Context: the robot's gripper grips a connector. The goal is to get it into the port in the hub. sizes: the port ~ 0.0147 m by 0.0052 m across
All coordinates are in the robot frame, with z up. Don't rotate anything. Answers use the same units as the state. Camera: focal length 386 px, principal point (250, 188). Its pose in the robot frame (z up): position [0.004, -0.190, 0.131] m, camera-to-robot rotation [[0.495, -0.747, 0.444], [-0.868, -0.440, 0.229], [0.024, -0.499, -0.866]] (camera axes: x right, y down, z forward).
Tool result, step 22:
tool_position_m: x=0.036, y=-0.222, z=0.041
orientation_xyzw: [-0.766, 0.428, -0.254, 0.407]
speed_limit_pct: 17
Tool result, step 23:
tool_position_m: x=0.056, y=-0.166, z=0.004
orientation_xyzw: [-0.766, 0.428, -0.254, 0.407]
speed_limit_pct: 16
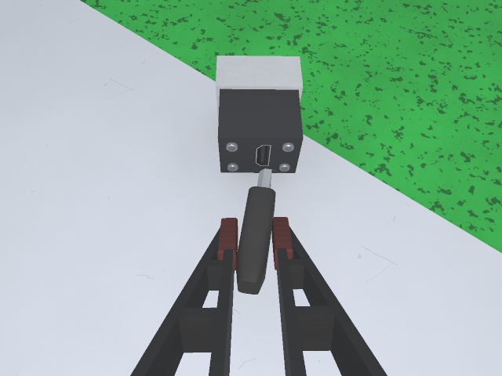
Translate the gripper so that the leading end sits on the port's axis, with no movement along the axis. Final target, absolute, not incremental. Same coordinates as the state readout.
x=0.056, y=-0.166, z=-0.005

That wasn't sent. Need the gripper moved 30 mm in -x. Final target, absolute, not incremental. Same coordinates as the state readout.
x=0.026, y=-0.166, z=0.004
